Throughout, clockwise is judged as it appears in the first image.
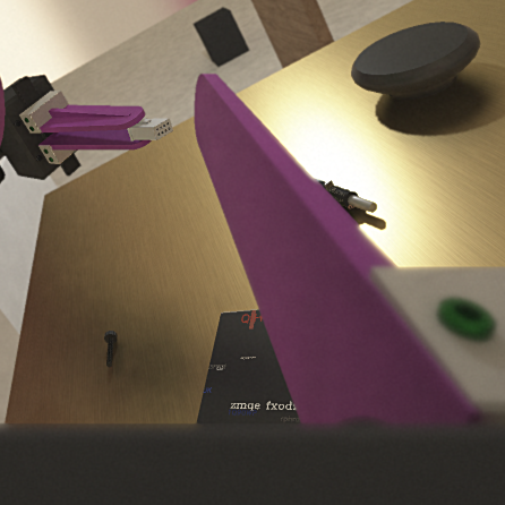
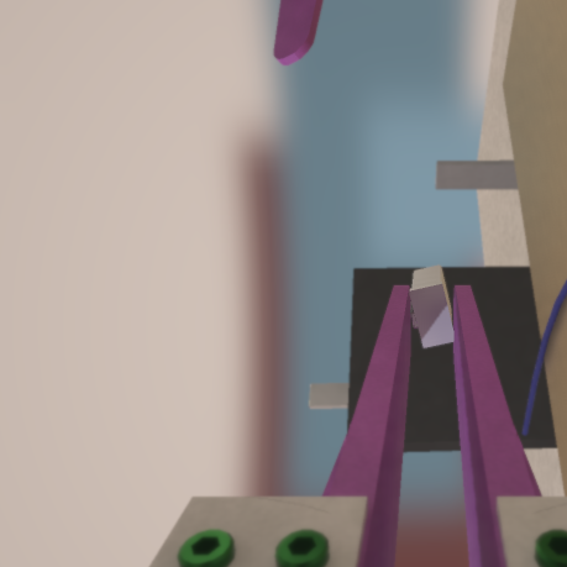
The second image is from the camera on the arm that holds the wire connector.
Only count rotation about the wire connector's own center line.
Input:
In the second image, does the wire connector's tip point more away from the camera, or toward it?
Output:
away

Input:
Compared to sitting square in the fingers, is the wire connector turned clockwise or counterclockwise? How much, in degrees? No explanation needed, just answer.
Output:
13° clockwise

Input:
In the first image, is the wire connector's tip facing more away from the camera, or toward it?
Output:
toward
